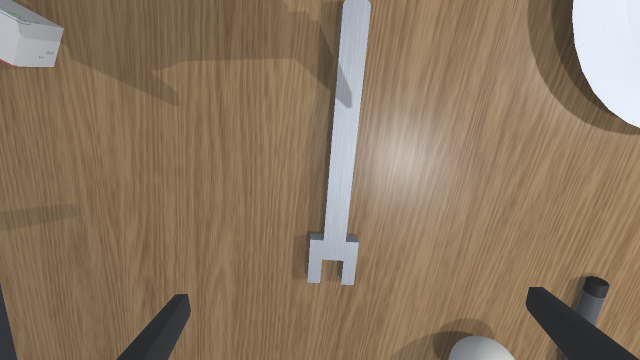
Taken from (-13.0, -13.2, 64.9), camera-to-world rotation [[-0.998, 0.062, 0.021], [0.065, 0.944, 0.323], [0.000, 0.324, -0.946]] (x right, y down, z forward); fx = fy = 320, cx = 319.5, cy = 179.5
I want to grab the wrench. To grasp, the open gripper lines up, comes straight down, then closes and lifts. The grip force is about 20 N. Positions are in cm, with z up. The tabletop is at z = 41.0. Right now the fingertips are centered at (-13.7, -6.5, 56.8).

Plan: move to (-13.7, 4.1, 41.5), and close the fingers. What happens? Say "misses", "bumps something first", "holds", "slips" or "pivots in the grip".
pivots in the grip
